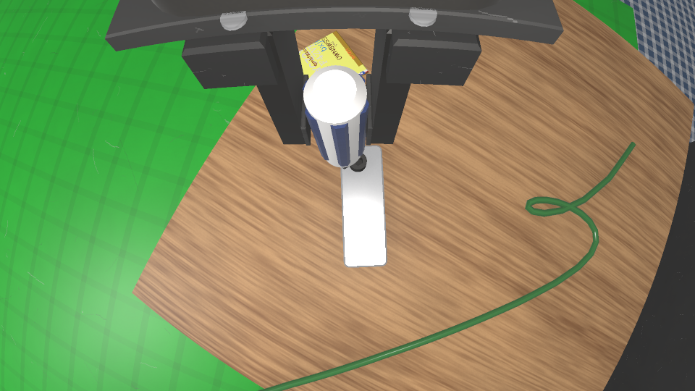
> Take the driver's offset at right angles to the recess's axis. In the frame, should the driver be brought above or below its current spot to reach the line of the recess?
Above
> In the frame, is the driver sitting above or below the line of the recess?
Below
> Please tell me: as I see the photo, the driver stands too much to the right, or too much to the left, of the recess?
Too much to the left
